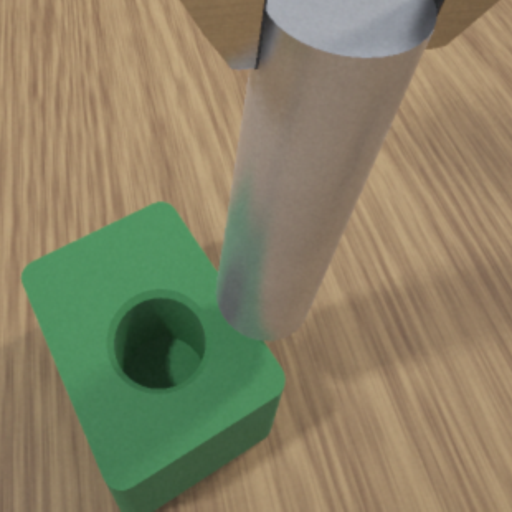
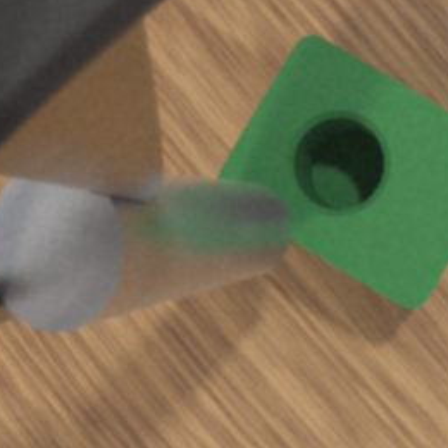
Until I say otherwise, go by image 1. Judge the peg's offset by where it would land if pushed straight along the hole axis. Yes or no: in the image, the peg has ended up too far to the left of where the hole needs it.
No

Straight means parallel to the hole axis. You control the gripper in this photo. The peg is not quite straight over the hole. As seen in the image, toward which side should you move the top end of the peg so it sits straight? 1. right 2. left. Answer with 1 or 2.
2

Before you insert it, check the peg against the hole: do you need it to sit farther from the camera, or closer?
Closer

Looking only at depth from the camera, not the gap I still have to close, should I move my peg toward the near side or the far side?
Toward the near side.

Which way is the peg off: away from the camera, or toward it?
away
